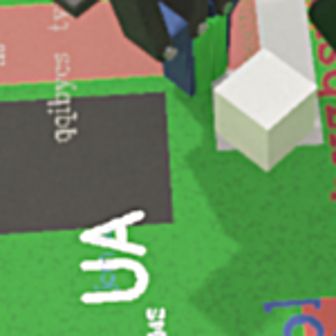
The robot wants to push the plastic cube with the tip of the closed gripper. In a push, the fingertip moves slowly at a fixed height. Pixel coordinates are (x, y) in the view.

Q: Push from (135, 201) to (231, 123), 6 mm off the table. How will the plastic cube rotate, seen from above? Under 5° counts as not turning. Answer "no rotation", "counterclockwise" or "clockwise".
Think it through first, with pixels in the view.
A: In the view, it goes mostly right.
The center of mass is at (265, 109). Projected to the push's height, it's at (265, 120).
The push's line passes above the center of mass.
Pushing right, above the center of mass, turns it clockwise.
Answer: clockwise
